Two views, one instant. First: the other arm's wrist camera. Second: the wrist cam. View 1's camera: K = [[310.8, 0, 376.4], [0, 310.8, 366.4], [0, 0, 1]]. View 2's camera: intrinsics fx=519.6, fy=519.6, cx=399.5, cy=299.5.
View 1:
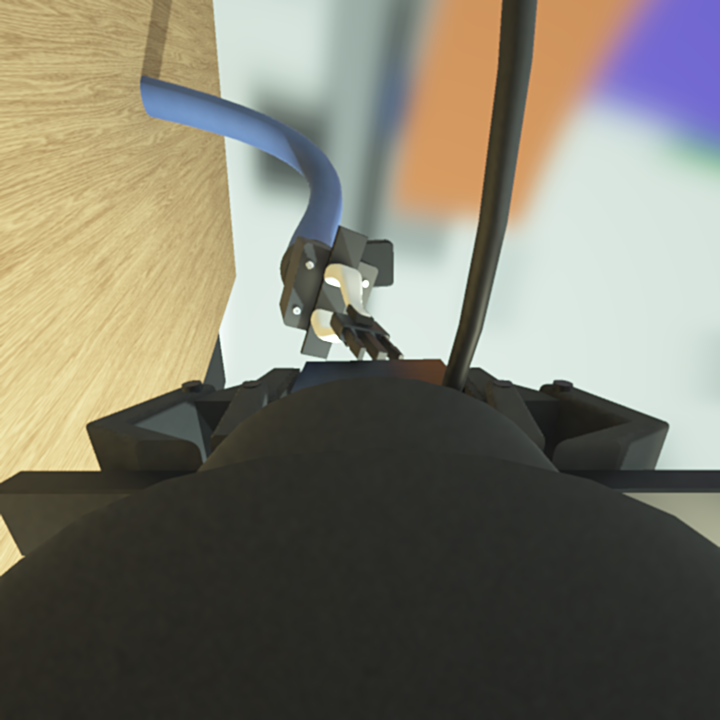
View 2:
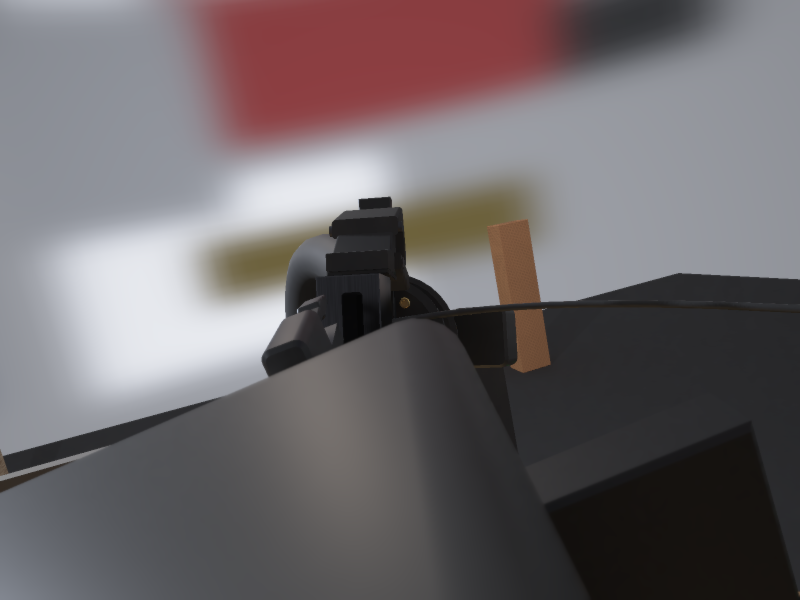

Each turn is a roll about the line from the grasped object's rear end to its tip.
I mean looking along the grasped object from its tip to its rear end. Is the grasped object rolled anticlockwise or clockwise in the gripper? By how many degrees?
3° anticlockwise

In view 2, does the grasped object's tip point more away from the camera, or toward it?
away

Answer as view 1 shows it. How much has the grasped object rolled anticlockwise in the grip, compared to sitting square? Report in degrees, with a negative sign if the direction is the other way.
3

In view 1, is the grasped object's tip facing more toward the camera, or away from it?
toward
